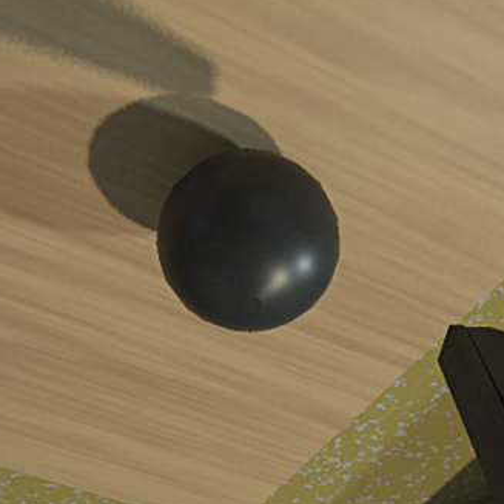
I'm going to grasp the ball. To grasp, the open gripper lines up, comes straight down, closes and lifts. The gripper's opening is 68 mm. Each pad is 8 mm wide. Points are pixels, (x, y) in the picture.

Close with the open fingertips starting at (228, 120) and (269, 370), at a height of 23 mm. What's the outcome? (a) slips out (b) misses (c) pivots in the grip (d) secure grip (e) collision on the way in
d
